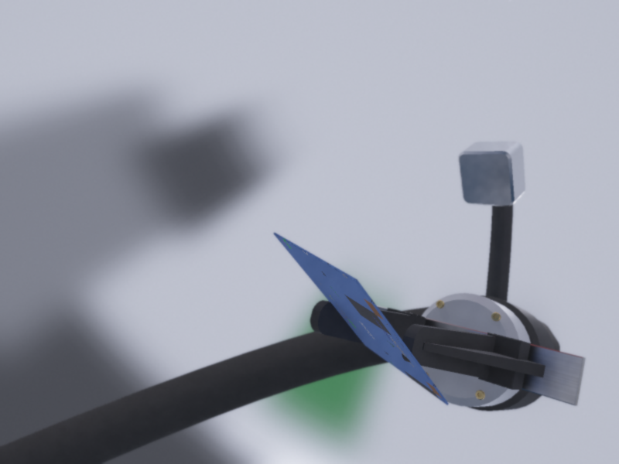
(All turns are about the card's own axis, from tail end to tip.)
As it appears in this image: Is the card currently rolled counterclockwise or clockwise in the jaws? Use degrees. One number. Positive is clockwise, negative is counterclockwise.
17
